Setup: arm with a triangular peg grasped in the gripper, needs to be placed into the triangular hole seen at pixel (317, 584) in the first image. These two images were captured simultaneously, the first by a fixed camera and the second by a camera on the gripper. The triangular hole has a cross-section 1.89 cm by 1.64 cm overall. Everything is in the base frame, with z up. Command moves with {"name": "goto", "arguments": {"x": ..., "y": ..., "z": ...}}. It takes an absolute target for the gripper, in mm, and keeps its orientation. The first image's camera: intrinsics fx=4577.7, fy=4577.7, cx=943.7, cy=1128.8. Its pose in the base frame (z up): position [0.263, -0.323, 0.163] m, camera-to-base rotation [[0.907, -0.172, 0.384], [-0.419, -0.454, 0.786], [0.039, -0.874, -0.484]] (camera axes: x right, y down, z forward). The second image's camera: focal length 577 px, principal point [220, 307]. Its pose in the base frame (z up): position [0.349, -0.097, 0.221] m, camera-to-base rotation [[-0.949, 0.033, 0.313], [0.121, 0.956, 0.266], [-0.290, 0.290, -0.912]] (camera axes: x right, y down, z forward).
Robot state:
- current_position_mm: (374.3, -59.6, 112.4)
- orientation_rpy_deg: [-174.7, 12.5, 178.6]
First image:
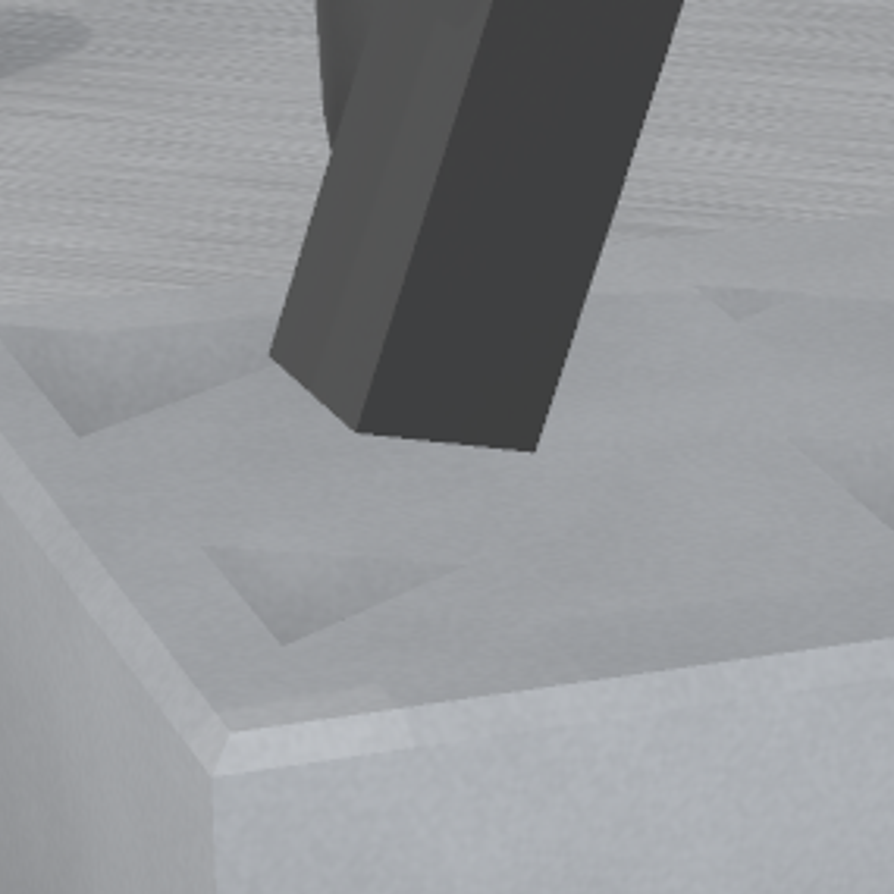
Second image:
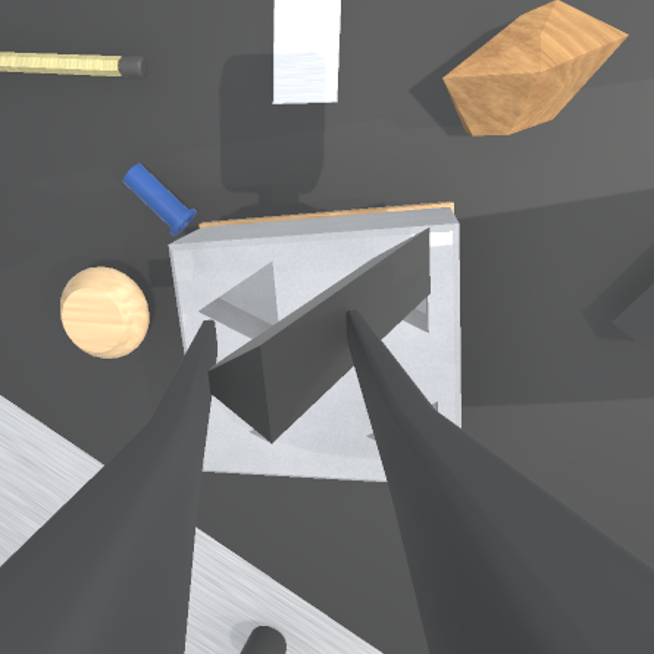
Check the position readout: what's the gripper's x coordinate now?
374.3
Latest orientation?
[-174.7, 12.5, 178.6]
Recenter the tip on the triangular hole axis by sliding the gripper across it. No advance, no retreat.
{"name": "goto", "arguments": {"x": 375.0, "y": -41.6, "z": 112.4}}
